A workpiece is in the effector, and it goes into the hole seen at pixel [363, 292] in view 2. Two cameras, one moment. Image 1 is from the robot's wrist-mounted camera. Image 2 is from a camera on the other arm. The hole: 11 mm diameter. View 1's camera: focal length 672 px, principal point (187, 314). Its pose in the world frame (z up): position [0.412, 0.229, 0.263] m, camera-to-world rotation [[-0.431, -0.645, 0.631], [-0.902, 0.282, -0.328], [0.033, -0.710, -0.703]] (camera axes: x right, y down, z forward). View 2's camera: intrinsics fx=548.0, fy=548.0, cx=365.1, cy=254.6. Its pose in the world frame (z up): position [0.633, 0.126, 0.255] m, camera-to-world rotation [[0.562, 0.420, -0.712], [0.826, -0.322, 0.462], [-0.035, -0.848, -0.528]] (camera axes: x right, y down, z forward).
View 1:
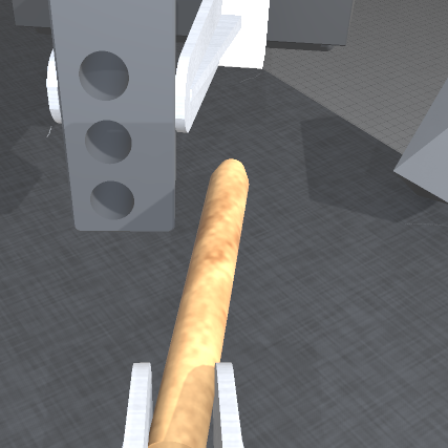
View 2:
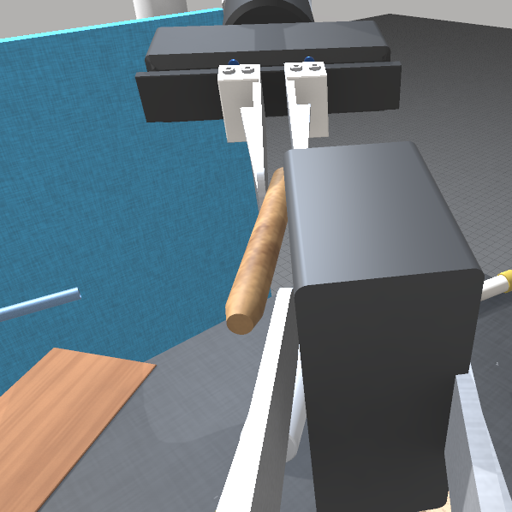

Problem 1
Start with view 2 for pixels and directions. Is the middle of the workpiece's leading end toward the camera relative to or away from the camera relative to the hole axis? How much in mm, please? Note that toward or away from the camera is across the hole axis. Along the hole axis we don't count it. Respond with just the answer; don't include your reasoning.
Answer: away, 6.6 mm
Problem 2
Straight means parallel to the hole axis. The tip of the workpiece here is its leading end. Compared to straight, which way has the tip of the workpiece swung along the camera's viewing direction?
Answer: Toward the camera
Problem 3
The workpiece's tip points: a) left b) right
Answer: a
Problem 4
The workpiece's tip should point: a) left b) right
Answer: b
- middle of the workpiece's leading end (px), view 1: (231, 170)
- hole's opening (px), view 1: (108, 142)
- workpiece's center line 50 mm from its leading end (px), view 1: (203, 313)
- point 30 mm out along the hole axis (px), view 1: (95, 207)
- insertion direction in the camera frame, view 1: [-0.01, -0.63, 0.77]
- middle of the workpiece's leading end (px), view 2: (239, 324)
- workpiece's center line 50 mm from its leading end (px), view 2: (271, 222)
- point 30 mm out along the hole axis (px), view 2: (347, 221)
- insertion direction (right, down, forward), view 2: [0.16, 0.60, -0.79]
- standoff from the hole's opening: 0.7 mm
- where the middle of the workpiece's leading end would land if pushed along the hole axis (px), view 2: (239, 326)
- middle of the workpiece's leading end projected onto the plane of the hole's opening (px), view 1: (231, 169)
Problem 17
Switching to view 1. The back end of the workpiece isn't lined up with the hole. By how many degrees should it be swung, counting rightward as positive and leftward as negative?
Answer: +9°
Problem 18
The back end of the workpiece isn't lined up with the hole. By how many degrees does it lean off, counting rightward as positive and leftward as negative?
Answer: -9°
